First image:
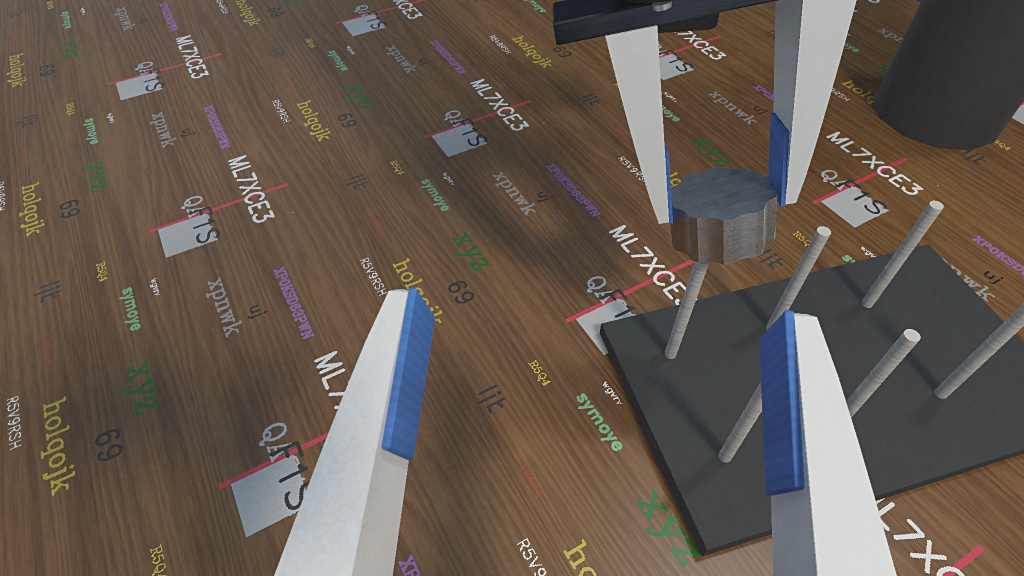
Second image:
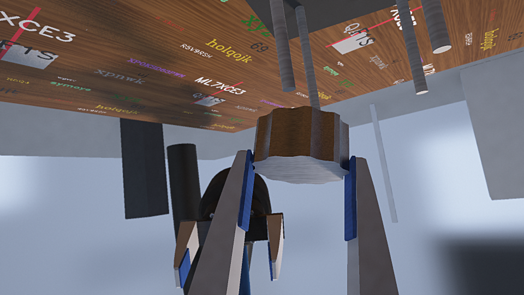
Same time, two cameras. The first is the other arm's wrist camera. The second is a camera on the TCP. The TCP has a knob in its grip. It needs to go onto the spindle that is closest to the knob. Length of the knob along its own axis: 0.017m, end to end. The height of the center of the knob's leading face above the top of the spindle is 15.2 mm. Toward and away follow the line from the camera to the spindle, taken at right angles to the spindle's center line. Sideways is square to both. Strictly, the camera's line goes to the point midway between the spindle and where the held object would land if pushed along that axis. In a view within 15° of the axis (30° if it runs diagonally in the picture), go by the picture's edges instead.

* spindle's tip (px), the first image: [703, 259]
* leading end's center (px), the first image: [721, 235]
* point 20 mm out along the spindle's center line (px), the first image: [716, 220]
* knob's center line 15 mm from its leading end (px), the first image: [721, 197]
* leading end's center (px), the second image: [301, 128]
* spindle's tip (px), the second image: [289, 89]
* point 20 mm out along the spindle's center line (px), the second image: [296, 140]
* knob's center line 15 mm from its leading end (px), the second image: [299, 166]
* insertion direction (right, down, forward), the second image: [-0.13, -0.98, 0.15]
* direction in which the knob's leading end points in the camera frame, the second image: [0.10, -0.93, 0.36]
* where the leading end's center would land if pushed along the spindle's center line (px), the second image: [295, 90]
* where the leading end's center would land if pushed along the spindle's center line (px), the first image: [711, 263]
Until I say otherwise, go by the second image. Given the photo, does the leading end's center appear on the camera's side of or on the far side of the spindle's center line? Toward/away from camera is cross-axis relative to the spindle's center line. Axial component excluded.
far side
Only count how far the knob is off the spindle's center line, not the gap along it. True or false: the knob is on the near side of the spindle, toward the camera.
False
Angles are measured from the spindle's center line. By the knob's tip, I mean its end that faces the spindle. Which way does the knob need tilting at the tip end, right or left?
Left
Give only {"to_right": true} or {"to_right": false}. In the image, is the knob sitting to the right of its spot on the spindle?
{"to_right": true}
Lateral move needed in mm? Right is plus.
-2.4 mm
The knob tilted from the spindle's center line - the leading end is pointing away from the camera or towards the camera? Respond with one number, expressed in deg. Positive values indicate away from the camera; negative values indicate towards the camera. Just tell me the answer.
14
